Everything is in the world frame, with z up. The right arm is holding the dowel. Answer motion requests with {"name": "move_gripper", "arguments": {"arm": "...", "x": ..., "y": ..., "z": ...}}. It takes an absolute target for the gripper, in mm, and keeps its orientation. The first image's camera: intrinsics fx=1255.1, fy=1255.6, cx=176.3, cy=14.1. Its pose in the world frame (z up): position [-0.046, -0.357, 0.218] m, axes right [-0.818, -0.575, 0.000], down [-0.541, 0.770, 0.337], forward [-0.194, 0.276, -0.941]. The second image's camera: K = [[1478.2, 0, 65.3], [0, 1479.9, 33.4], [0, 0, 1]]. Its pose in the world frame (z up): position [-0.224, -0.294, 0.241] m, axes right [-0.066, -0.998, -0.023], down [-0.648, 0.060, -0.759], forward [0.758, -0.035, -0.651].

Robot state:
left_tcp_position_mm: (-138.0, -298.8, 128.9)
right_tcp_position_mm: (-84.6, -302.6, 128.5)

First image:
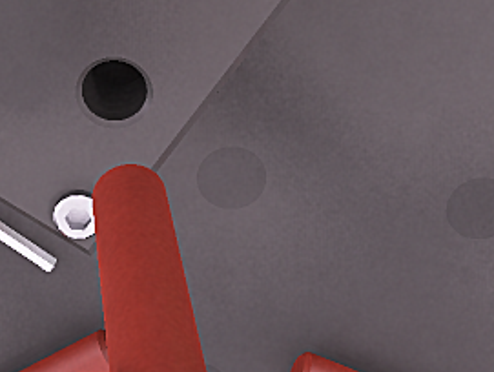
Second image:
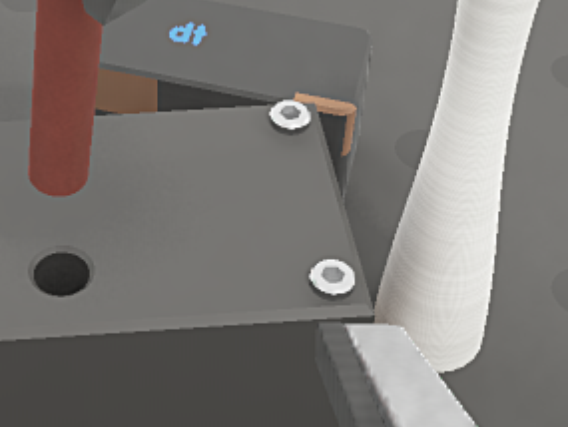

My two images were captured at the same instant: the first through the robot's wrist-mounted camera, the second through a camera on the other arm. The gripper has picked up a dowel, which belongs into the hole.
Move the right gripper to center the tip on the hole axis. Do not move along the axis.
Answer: {"name": "move_gripper", "arguments": {"arm": "right", "x": -81.2, "y": -302.7, "z": 128.5}}
